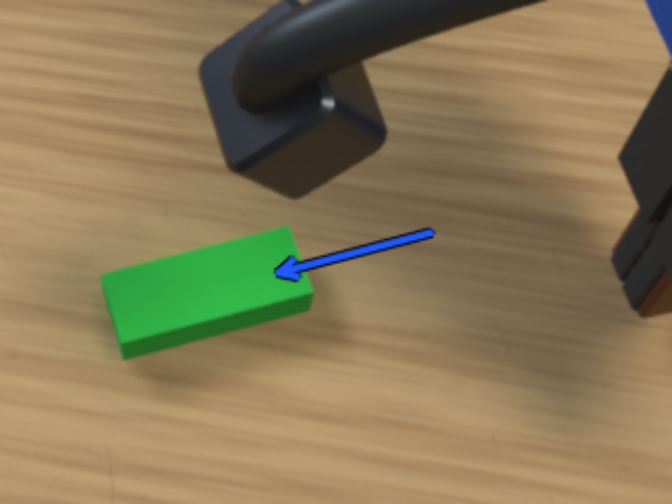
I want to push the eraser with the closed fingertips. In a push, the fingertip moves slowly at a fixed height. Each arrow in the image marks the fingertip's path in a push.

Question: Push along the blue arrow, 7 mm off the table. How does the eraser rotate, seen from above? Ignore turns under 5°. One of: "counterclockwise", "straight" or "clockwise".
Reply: straight
